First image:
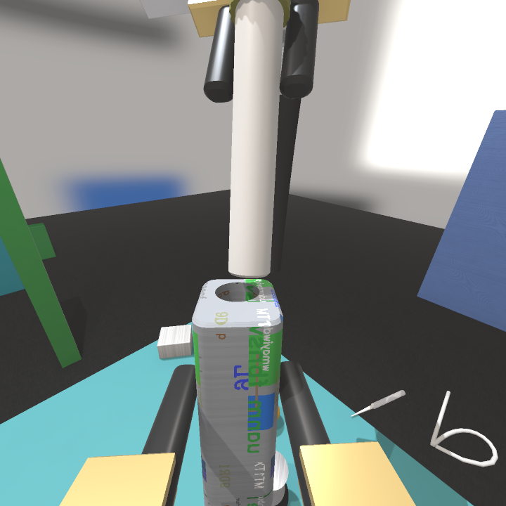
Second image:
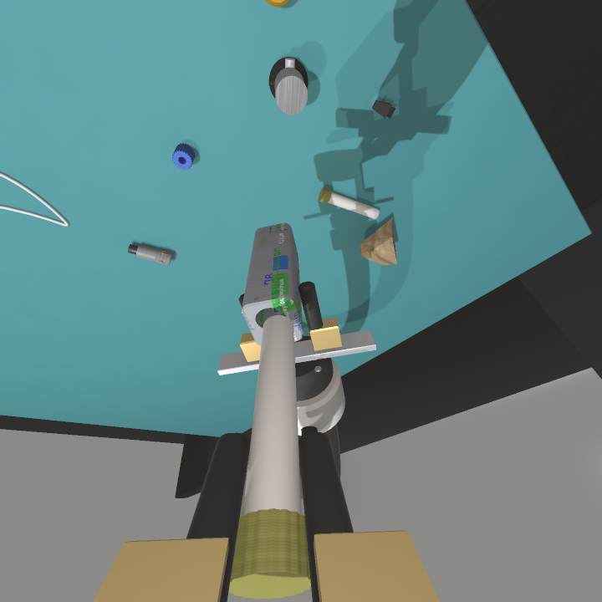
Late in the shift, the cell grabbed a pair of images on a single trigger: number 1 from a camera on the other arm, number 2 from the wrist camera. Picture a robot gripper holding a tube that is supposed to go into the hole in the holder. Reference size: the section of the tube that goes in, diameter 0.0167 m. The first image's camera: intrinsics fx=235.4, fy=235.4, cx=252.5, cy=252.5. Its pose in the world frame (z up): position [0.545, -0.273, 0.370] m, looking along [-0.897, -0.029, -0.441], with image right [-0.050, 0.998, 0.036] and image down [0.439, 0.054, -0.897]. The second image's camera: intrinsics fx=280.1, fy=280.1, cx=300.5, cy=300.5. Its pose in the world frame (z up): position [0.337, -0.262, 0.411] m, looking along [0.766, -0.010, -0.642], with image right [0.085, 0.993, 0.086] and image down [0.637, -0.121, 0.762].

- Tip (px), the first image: x=249, y=273
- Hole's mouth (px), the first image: x=237, y=291
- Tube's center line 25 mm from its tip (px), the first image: x=251, y=210
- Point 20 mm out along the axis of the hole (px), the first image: x=237, y=243
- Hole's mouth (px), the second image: x=271, y=319
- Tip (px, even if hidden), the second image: x=278, y=326
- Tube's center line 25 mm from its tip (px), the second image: x=277, y=358
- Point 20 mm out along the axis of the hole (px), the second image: x=269, y=346
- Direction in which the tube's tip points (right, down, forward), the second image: [-0.05, -0.53, 0.85]
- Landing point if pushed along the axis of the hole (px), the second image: x=278, y=317
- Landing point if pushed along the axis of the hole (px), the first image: x=248, y=290

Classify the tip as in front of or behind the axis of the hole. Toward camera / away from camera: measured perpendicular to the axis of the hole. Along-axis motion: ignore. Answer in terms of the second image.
In front

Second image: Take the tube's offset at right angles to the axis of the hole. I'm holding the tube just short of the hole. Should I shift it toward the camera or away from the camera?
I should shift it away from the camera.

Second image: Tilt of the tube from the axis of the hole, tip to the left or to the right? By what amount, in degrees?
0°

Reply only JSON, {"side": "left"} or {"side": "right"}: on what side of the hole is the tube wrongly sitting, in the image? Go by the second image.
{"side": "right"}

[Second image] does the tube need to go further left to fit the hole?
yes

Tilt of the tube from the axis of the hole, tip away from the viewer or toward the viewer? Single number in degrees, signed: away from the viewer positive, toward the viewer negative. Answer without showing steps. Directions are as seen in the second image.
9
